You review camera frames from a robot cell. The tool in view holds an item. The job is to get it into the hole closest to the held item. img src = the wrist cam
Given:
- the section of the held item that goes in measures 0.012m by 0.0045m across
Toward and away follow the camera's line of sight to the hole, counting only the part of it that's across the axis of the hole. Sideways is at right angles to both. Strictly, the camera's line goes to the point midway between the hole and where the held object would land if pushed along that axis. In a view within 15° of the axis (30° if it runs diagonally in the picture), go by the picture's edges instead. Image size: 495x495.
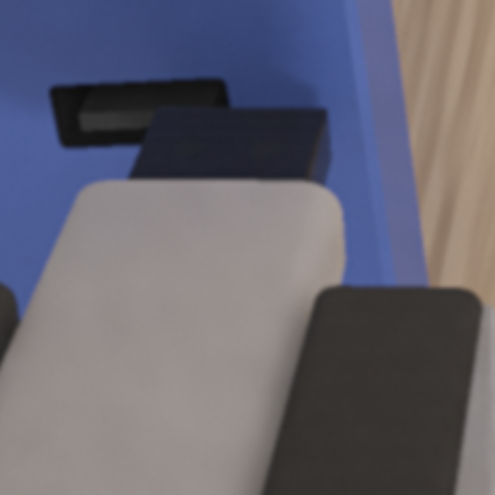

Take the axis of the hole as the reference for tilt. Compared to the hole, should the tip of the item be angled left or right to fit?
Right.

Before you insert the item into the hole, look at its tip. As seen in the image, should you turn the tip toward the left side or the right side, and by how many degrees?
The right side, 2 degrees

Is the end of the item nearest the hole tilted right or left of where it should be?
left

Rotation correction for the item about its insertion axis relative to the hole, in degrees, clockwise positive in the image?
-4

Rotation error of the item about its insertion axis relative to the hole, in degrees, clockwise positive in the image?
+4

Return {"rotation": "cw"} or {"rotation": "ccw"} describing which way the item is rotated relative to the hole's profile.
{"rotation": "cw"}

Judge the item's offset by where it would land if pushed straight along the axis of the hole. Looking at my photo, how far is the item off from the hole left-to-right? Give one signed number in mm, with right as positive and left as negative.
+7 mm

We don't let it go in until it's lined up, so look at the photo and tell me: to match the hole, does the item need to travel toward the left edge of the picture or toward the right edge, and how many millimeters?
Toward the left edge, 7 mm
